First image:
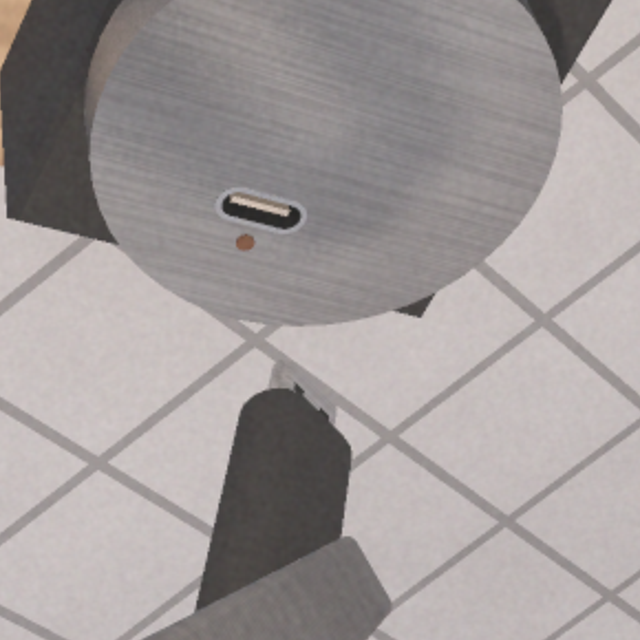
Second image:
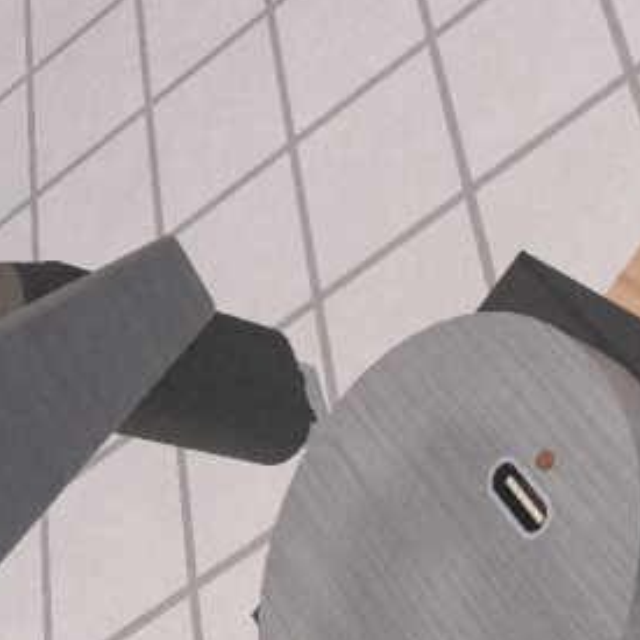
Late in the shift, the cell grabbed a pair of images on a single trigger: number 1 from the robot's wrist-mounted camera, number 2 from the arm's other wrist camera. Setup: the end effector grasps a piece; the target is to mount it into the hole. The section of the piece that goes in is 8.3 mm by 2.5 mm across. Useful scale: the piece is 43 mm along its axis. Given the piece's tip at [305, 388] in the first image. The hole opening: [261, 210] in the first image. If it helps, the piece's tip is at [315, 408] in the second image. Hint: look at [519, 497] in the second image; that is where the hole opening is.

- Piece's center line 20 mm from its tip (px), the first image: [280, 525]
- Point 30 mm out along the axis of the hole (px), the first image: [305, 397]
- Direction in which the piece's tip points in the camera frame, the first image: [-0.05, -0.49, 0.87]
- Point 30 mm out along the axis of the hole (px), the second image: [309, 402]
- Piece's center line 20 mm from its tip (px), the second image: [183, 373]
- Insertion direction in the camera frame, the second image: [0.64, 0.49, 0.59]
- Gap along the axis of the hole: 28.9 mm
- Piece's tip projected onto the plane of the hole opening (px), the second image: [517, 498]
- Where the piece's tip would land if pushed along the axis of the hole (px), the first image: [262, 209]
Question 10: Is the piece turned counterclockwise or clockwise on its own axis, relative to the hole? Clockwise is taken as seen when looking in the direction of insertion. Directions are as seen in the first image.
Clockwise
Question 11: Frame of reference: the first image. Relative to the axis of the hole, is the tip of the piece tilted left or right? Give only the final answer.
Right
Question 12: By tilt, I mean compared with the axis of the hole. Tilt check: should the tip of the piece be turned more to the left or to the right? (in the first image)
left
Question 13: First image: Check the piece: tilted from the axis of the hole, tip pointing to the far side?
Yes
